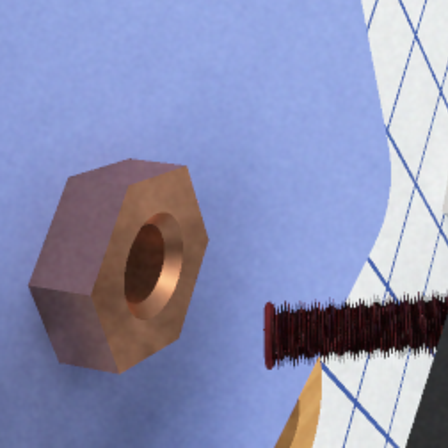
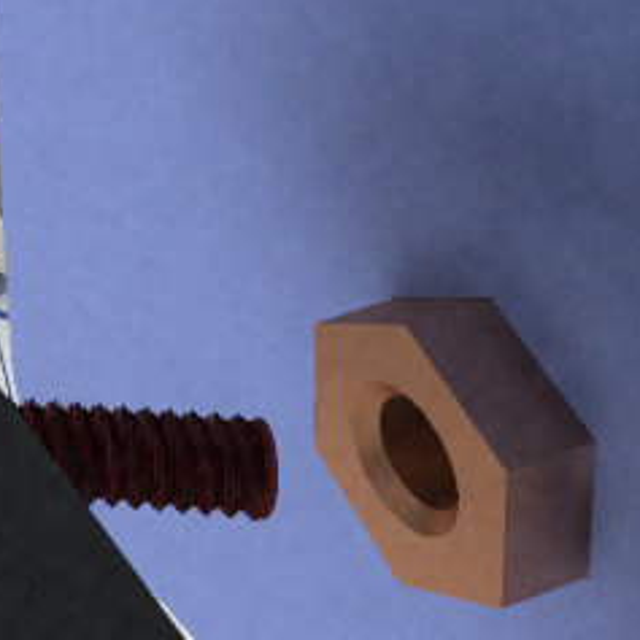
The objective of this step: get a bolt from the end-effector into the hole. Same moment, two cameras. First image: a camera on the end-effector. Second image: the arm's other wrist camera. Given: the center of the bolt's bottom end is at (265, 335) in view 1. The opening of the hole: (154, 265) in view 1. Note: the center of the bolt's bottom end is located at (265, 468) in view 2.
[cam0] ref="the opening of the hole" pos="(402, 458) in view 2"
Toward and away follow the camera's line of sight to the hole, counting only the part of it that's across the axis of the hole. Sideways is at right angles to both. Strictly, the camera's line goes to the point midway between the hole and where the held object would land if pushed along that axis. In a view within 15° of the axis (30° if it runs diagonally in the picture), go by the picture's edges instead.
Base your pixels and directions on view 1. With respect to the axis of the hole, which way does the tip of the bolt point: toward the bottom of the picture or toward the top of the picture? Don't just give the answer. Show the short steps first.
Tip at (265, 335)
10 mm back along its center line: (399, 325)
If it were straight, that would be at (390, 357)
The difference has a component of 31.8 px toward the top of the picture
At about 14.47 px/mm, that's 31.8 / 14.47 = 2.2 mm
Its tail end leans asin(2.2 / 10) = 13° that way, so its tip points toward the bottom of the picture
So: down
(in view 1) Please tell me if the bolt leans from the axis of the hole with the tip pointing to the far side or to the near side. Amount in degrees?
21° to the near side
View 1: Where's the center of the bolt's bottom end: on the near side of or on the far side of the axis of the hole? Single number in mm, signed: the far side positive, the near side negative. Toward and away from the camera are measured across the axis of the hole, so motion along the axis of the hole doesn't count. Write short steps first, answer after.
View 1: tip at (265, 335), hole at (154, 265)
View 2: tip at (265, 468), hole at (402, 458)
Let g be the gap along the axis, d the offset away from view 1's camera, and s the offset downward in view 1
s ≈ 3.7 mm
In view 1 it looks 9.1 mm out along the axis: 0.86 g + 0.51 d - 0.01 s = 9.1
In view 2 it looks -1.5 mm across the axis (down is positive): -1.0 d + 0.09 s = -1.5
Solving: g = 9.5 mm, d = 1.8 mm
So: 1.8
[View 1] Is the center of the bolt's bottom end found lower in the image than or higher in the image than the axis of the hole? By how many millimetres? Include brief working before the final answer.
Tip at (265, 335), hole at (154, 265)
Gap along the axis ≈ 9.5 mm
Pushed straight in, it lands at (155, 316)
Its miss has a component of 50.8 px toward the bottom of the picture
Scale that way ≈ 13.84 px/mm
Offset = 50.8 / 13.84 = 3.7 mm
So: 3.7 mm lower
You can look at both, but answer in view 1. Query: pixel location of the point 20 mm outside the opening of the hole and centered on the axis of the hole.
(397, 303)
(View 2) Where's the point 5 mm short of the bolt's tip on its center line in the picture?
(161, 459)
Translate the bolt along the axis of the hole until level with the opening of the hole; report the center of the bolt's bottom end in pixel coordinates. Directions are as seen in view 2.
(426, 414)
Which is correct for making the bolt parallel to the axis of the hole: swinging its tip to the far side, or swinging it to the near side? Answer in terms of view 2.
far side
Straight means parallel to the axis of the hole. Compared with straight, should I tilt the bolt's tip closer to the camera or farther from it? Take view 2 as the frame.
Farther from the camera.
